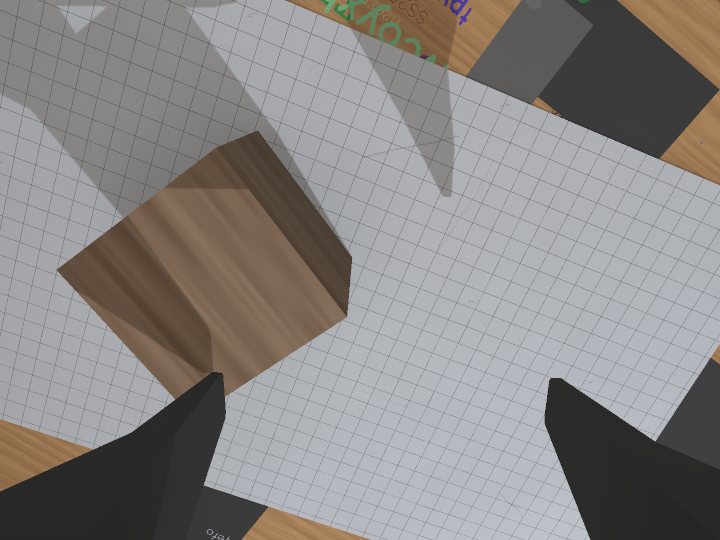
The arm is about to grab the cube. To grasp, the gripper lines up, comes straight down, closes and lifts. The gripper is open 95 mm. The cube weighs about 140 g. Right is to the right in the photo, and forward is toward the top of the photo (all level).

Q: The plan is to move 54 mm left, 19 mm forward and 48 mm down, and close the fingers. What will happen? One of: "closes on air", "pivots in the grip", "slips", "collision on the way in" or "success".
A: success

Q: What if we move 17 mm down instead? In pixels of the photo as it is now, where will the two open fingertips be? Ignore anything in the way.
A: (237, 366) and (530, 371)

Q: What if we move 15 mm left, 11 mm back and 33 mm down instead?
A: (205, 371) and (472, 376)

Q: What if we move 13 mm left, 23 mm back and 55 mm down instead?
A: (228, 371) and (465, 375)

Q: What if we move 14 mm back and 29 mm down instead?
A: (247, 386) and (517, 391)

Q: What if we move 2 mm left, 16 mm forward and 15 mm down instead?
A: (225, 323) and (530, 328)

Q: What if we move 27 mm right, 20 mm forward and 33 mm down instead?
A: (323, 291) and (603, 295)
